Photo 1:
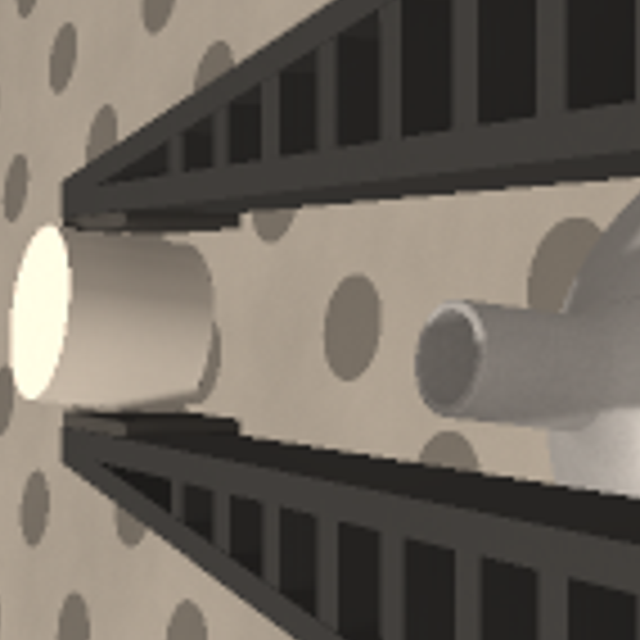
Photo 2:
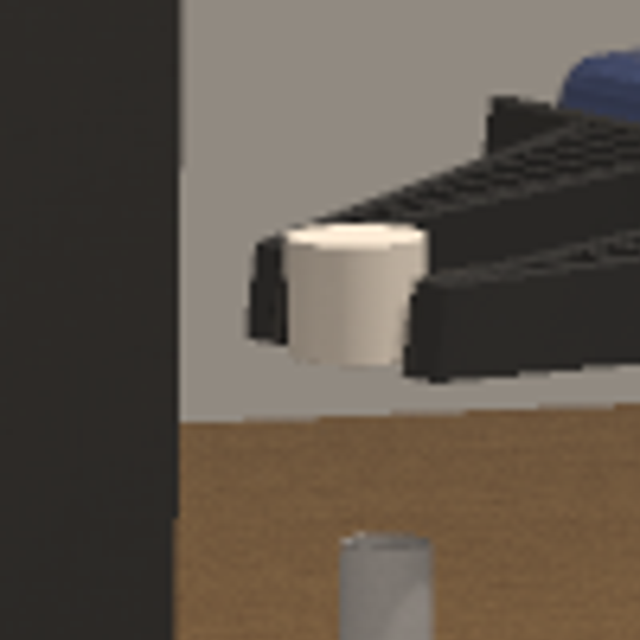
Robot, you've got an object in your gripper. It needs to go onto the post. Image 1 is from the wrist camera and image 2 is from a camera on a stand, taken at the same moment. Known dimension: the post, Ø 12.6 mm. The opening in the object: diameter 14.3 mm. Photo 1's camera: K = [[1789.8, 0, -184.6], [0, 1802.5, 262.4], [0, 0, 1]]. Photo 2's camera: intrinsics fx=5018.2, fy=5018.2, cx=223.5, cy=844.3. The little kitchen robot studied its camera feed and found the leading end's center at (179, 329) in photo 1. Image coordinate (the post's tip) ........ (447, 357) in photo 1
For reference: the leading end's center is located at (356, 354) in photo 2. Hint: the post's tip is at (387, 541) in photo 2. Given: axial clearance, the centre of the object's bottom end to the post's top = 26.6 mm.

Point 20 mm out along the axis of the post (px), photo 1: (277, 335)
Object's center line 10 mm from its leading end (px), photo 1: (91, 318)
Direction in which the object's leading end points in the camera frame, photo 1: [0.97, 0.12, 0.19]
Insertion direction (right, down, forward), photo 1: [0.96, 0.12, 0.24]
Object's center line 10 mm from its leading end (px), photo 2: (355, 279)
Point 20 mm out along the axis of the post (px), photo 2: (390, 395)
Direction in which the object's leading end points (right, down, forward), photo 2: [0.01, 0.96, 0.27]
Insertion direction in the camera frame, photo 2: [-0.01, 0.97, 0.24]
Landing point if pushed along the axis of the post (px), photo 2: (352, 551)
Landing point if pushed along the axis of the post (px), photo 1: (398, 357)
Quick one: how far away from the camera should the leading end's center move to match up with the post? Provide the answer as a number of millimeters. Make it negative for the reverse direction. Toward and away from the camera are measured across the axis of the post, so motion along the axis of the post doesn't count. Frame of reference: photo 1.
-9
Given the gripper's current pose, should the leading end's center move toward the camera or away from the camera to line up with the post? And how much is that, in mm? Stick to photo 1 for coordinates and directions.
9 mm toward
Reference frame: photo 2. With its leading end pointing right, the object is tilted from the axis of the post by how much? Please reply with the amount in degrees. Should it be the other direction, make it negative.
1
